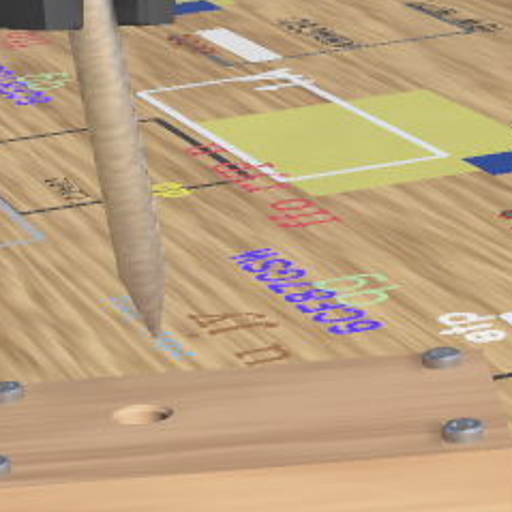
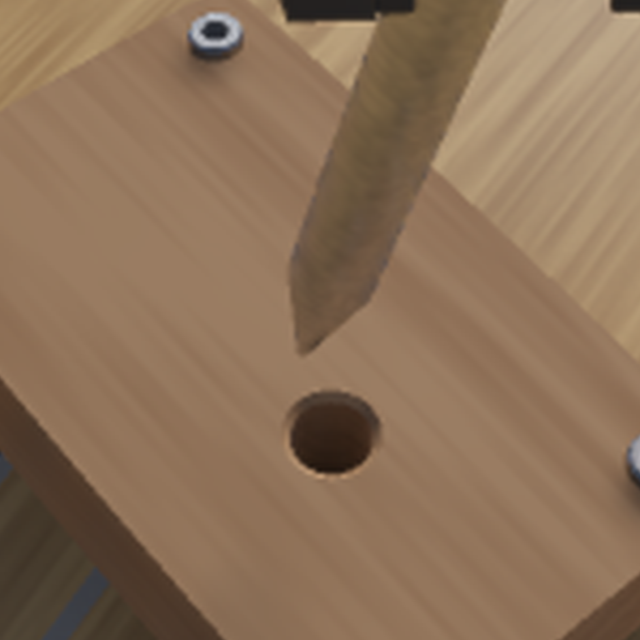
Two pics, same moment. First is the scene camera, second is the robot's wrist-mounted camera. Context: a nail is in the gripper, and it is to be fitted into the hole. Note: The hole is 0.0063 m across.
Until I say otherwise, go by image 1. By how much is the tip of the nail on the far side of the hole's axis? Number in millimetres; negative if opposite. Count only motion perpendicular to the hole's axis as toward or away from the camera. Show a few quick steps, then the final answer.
Image 1: tip at (156, 336), hole at (142, 414)
Image 2: tip at (303, 351), hole at (331, 434)
Let g be the gap along the axis, d the offset away from image 1's camera, and s the offset to the right in image 1
s ≈ 2.5 mm
In image 1 it looks 9.1 mm out along the axis: 0.95 g + 0.31 d = 9.1
In image 2 it looks 5.6 mm out along the axis: 0.49 g - 0.62 d + 0.61 s = 5.6
Solving: g = 9.3 mm, d = 0.8 mm
So: +0.8
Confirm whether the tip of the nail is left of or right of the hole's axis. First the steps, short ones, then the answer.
Tip at (156, 336), hole at (142, 414)
Gap along the axis ≈ 9.3 mm
Pushed straight in, it lands at (162, 410)
Its miss has a component of 20.8 px right
Scale that way ≈ 8.27 px/mm
Offset = 20.8 / 8.27 = 2.5 mm
So: Right
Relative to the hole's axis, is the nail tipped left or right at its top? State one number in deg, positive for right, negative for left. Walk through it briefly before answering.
Tip at (156, 336)
30 mm back along its center line: (109, 109)
If it were straight, that would be at (135, 93)
The difference has a component of 27.4 px left
At about 8.5 px/mm, that's 27.4 / 8.5 = 3.2 mm
Its top leans asin(3.2 / 30) = 6° that way, so its tip points right
So: -6
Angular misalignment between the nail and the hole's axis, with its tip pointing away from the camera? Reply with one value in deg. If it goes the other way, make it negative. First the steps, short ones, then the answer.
If it were straight, the nail would be seen about 73° from end-on
It's seen about 64° from end-on
Its top leans 73 - 64 = 9° toward the camera, so its tip points away from the camera
So: +9
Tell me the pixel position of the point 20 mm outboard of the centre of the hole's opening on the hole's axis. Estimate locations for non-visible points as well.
(128, 254)
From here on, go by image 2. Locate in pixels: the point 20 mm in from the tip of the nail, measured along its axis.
(376, 165)
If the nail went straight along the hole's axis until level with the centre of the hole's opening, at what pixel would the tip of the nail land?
(300, 418)
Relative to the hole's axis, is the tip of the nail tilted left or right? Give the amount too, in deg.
Left, 11 degrees
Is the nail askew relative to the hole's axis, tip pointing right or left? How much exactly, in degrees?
Left, 11 degrees
